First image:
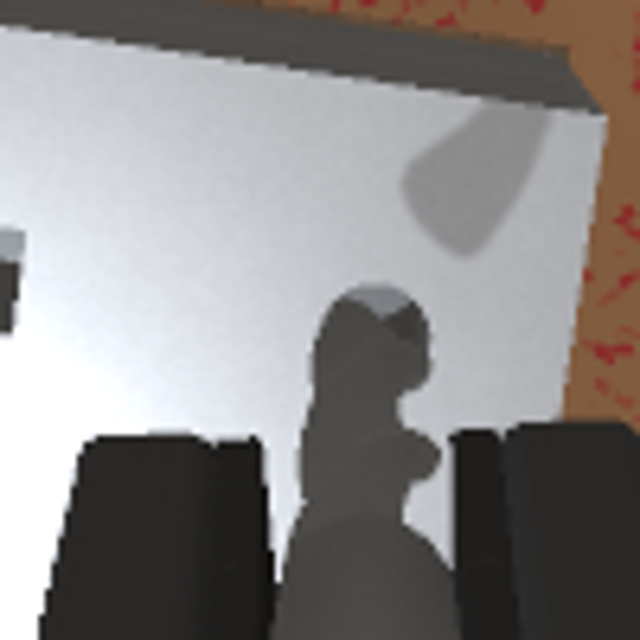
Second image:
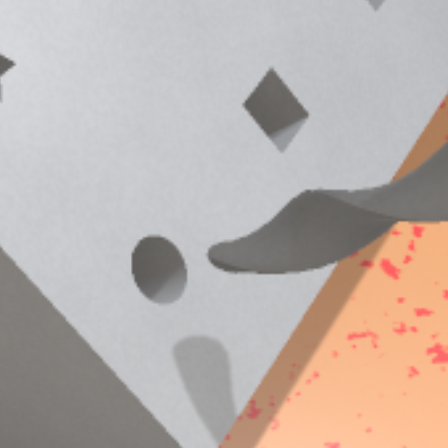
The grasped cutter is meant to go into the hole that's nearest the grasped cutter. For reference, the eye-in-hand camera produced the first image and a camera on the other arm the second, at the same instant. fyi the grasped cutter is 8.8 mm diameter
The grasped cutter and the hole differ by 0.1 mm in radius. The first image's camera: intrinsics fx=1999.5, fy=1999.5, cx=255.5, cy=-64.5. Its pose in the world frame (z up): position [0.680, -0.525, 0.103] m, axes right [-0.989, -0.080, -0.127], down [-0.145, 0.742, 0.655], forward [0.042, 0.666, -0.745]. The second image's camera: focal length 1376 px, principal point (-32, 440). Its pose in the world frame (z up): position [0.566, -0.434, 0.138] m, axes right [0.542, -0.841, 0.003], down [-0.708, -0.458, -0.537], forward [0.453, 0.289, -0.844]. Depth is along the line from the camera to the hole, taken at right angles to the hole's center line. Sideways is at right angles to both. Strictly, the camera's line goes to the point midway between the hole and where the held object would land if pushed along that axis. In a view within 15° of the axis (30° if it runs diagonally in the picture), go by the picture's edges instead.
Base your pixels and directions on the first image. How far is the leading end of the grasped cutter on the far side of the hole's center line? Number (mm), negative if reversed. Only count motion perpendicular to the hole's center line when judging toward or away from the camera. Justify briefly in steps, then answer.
The first image: leading end at (372, 345), hole at (375, 338)
The second image: leading end at (234, 257), hole at (159, 269)
Let g be the gap along the axis, d the offset away from the first image's camera, and s the offset to the right in the first image
s ≈ -0.2 mm
In the first image it looks 0.5 mm out along the axis: 0.27 g + 0.96 d = 0.5
In the second image it looks 8.8 mm out along the axis: 0.67 g - 0.42 d - 0.61 s = 8.8
Solving: g = 11.3 mm, d = -2.7 mm
=> -2.7
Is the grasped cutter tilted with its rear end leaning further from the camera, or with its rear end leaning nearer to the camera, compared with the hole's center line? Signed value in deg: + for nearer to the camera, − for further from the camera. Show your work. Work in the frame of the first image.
If it were straight, the grasped cutter would be seen about 16° from end-on
It's seen about 14° from end-on
Its rear end leans 16 - 14 = 2° nearer to the camera, so its leading end points further from the camera
=> +2
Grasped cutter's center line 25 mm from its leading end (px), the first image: (370, 442)
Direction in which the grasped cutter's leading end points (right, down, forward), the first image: [0.06, -0.04, 1.00]
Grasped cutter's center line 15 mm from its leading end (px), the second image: (328, 223)
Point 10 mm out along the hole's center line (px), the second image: (211, 248)
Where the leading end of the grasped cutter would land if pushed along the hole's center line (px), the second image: (174, 280)
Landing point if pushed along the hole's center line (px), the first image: (371, 307)
